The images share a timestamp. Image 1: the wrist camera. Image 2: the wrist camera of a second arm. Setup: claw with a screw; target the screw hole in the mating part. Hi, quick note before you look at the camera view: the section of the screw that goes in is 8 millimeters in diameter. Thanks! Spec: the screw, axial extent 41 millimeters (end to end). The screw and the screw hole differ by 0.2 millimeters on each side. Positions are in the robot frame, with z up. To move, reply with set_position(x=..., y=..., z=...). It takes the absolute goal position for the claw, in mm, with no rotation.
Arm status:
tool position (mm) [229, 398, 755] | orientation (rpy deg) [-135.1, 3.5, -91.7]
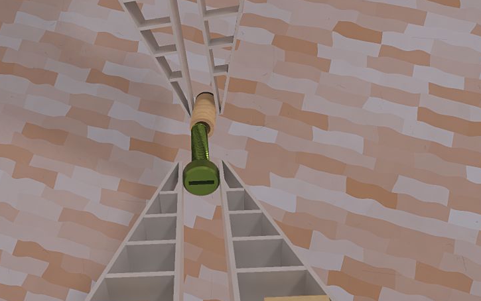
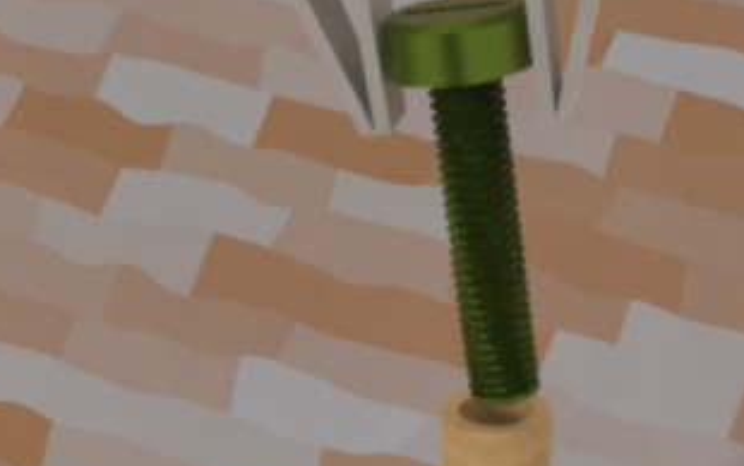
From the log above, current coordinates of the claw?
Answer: [229, 398, 755]
